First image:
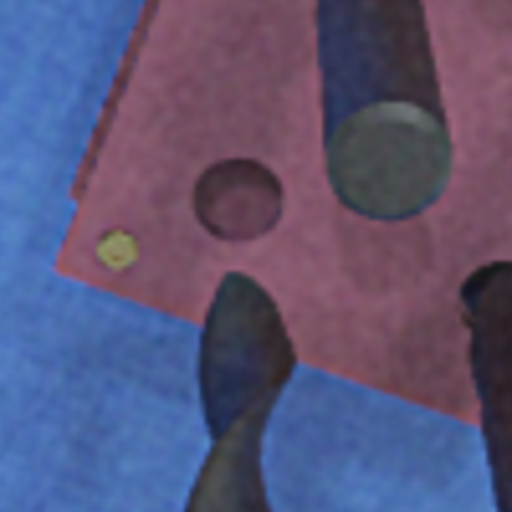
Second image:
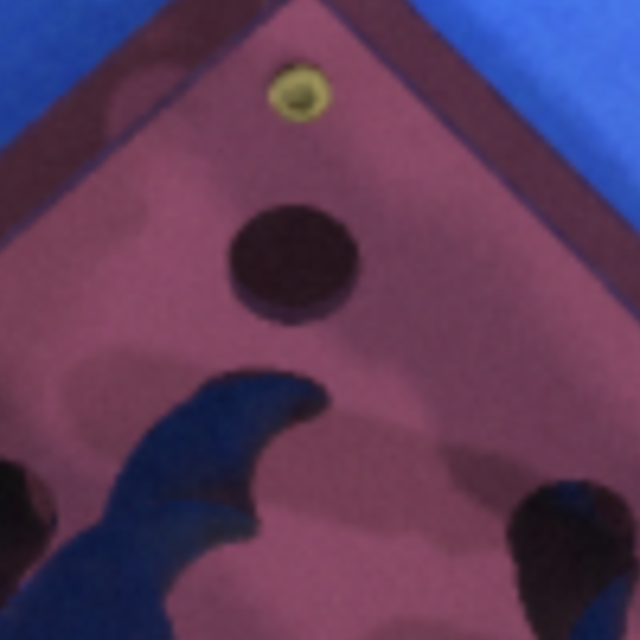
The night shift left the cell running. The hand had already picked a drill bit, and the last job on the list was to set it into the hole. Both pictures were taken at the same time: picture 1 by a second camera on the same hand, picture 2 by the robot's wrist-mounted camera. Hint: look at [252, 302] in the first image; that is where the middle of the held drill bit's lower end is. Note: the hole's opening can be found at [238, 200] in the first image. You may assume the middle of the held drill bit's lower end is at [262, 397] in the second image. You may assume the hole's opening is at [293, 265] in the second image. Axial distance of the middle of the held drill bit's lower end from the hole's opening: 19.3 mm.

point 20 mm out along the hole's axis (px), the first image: [235, 286]
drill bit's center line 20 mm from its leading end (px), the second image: [191, 497]
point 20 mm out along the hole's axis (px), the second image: [300, 394]
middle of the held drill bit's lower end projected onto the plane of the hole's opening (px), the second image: [258, 273]
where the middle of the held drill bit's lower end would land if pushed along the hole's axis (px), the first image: [253, 218]
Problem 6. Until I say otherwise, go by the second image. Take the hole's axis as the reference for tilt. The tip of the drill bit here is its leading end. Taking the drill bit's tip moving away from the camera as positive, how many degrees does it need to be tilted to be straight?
-10°
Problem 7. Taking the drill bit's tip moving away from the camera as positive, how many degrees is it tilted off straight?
10°
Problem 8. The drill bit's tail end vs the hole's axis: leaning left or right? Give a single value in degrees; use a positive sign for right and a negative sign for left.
-13
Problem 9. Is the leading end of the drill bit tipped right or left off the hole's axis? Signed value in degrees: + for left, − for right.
-13
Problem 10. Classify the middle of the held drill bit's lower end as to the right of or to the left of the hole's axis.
left
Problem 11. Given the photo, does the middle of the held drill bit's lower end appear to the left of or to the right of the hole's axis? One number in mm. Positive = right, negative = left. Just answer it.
-2.5
